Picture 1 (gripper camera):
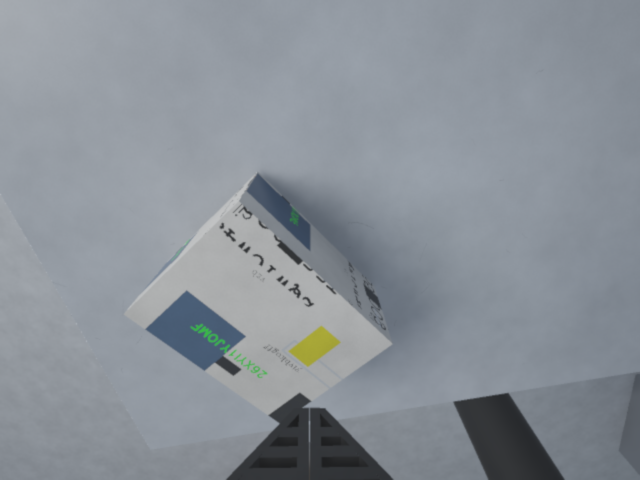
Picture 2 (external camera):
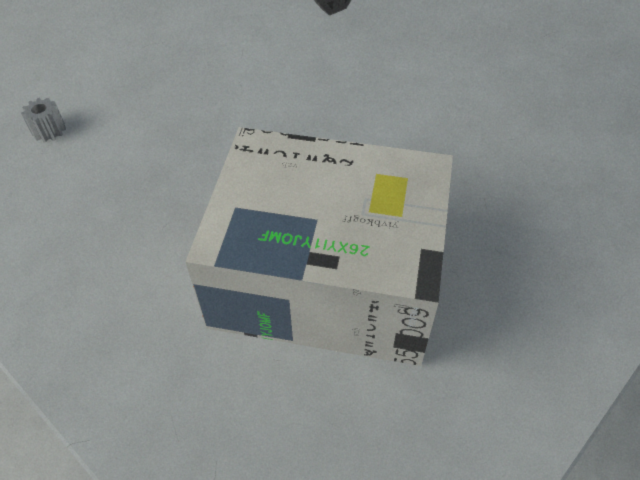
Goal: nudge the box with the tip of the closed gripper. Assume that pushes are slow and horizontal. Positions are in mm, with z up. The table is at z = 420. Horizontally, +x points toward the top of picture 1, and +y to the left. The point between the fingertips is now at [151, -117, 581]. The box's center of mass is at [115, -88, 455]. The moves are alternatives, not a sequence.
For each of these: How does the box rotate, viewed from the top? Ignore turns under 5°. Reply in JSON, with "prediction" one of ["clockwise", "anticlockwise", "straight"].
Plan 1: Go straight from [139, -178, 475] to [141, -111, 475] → {"prediction": "anticlockwise"}
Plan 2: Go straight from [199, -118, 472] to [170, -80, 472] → {"prediction": "anticlockwise"}
